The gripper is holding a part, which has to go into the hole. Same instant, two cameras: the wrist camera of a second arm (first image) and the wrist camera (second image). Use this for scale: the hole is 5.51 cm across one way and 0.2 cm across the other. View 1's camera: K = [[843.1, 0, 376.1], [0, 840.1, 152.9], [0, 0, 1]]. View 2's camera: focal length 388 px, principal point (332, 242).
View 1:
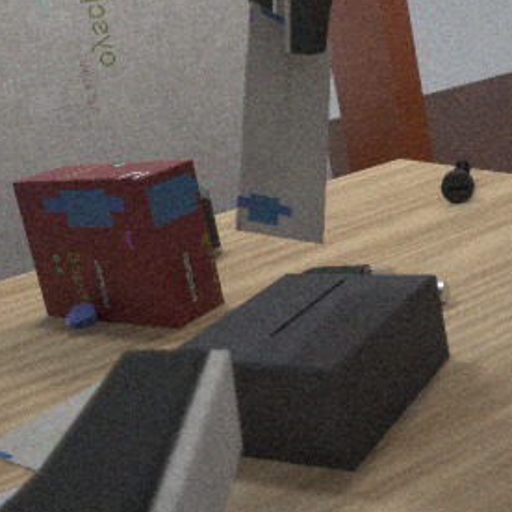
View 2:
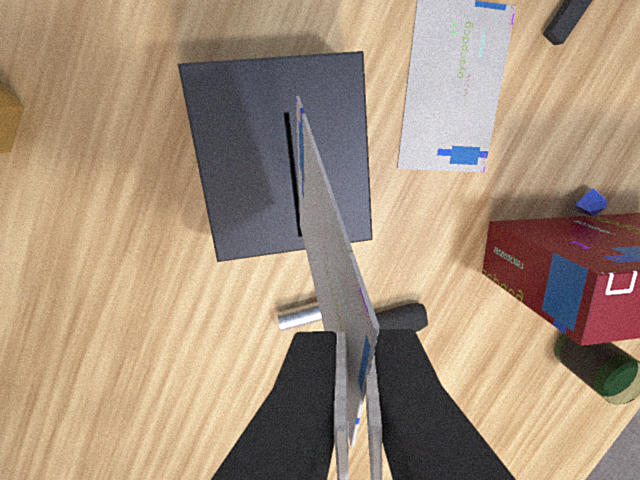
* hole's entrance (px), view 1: (310, 305)
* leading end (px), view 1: (282, 237)
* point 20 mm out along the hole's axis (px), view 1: (300, 258)
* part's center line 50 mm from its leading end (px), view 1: (289, 110)
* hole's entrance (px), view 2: (293, 177)
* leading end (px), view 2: (299, 169)
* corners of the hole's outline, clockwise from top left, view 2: (284, 113), (288, 113), (302, 235), (298, 235)
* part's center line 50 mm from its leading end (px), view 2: (327, 272)
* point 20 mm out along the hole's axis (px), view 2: (298, 186)
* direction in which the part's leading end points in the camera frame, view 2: [-0.21, -0.69, 0.69]
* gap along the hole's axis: 31.5 mm
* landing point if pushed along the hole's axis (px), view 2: (291, 158)
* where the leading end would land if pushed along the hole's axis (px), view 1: (298, 314)
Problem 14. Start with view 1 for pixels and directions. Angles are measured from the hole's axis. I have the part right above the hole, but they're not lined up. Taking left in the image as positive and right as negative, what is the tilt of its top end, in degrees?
-14°
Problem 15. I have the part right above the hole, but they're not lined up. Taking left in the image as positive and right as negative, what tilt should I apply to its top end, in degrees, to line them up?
14°
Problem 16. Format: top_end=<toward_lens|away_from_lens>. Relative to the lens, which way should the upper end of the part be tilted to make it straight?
top_end=toward_lens
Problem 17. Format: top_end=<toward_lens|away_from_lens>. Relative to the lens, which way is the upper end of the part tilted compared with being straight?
top_end=away_from_lens
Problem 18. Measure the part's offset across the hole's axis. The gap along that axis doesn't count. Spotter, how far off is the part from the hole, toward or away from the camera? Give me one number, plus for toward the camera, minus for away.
+6.8 mm
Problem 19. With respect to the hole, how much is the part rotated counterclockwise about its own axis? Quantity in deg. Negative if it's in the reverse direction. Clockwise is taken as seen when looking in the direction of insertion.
-2
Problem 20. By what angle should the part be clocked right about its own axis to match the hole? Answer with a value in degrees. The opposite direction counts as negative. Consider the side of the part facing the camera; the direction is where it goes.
+2
